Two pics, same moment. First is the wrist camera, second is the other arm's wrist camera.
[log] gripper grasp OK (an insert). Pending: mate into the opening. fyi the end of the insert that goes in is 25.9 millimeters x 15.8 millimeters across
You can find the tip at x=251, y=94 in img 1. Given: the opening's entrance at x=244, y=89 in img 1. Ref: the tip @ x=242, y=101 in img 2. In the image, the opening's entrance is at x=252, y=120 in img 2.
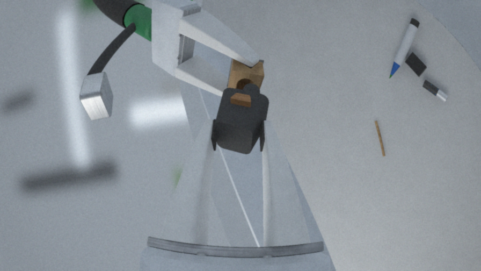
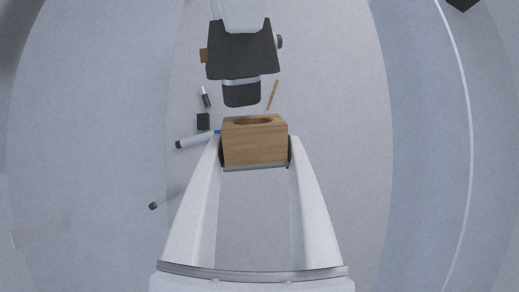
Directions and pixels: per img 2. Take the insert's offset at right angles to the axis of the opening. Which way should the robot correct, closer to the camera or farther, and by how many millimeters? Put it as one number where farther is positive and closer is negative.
-6 mm
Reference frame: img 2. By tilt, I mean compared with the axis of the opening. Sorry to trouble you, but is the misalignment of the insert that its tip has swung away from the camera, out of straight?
Yes
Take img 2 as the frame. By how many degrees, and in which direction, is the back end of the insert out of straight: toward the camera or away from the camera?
15.8°, toward the camera
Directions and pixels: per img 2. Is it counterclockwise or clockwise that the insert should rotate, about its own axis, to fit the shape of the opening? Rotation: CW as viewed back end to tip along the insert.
Clockwise
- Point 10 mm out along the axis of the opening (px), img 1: x=244, y=95
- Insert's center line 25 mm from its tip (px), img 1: x=244, y=111
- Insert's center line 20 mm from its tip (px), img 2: x=240, y=74
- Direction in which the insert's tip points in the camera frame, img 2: [0.02, 0.78, 0.62]
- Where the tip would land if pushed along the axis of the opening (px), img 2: x=243, y=118
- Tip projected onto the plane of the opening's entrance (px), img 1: x=251, y=85
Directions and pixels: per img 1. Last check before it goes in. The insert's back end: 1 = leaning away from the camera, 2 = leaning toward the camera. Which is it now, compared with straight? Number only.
2
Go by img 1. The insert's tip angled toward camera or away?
away
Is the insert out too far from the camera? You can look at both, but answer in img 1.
No
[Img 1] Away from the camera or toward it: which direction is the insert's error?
Toward the camera.
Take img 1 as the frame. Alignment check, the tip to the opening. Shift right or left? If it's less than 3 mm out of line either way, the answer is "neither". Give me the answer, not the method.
Left
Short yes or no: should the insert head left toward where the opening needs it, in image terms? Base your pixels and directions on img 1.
Yes
